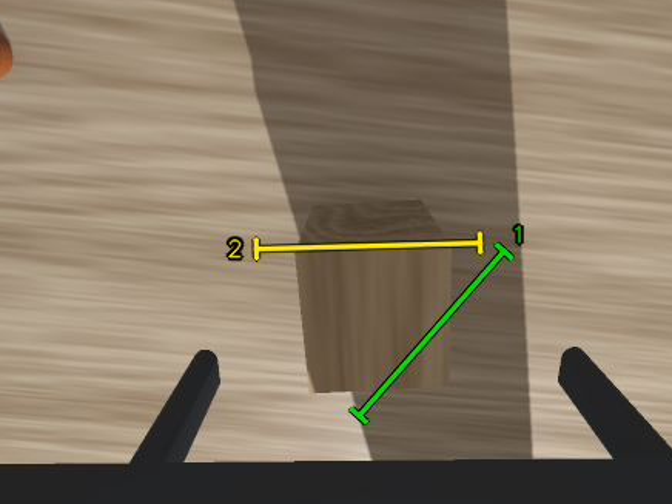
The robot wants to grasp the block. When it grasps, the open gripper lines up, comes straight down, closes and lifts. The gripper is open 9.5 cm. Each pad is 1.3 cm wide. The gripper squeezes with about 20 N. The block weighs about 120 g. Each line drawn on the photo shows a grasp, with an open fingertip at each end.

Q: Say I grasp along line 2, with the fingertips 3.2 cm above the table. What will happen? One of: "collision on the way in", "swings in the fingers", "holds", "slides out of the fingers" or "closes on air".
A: holds
